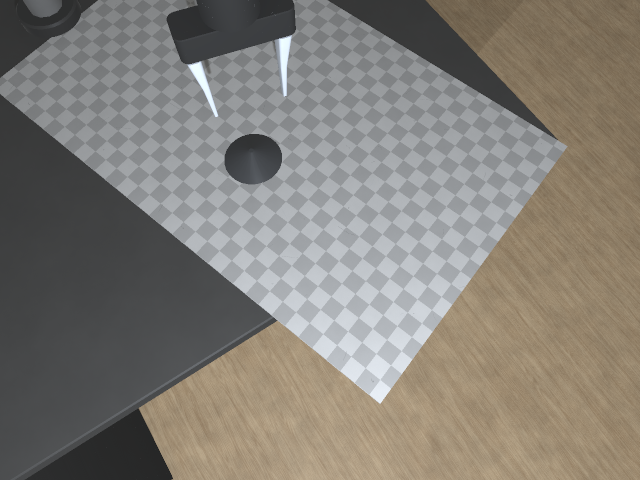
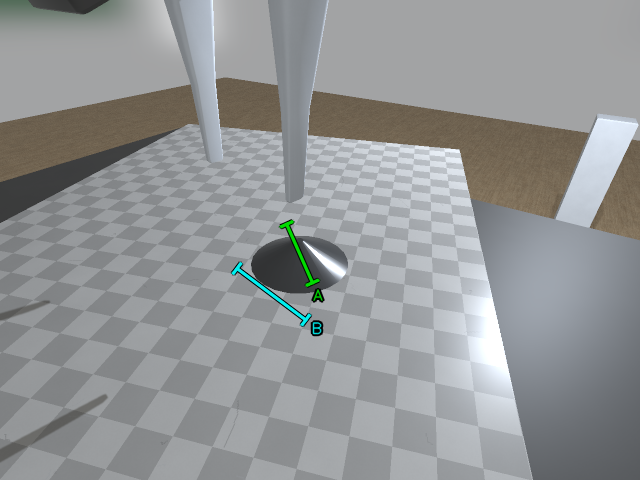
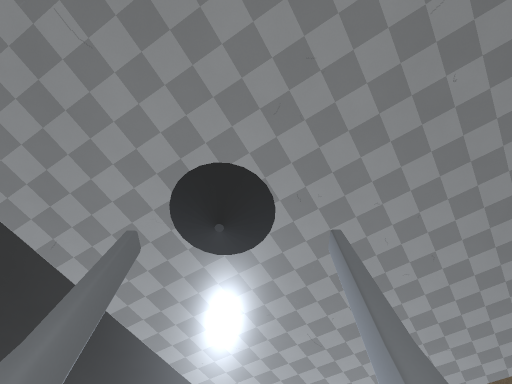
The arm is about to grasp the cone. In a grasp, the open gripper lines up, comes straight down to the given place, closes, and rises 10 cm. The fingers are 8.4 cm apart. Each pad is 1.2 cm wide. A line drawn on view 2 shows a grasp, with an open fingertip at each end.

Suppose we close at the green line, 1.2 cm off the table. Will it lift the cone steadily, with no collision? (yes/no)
no
